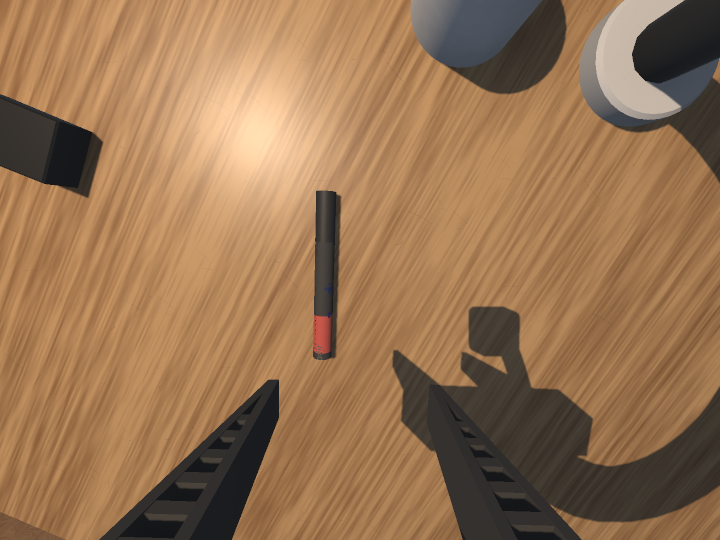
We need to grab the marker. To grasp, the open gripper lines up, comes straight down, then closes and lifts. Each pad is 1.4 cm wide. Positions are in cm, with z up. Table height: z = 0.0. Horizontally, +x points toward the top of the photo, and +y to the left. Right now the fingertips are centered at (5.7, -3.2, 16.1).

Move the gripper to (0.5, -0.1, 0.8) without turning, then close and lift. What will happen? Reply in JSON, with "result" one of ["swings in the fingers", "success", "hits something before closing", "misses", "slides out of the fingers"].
{"result": "success"}

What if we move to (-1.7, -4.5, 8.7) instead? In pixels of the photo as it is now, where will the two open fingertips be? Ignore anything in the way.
(335, 439) and (418, 442)

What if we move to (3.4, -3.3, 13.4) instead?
(299, 413) and (415, 416)

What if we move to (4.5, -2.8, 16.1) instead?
(271, 430) and (417, 435)

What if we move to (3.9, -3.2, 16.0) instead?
(281, 444) and (425, 448)

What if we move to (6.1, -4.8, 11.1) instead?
(335, 335) and (437, 338)

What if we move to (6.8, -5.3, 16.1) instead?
(341, 370) and (492, 375)

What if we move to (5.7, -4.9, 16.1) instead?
(330, 398) and (479, 403)
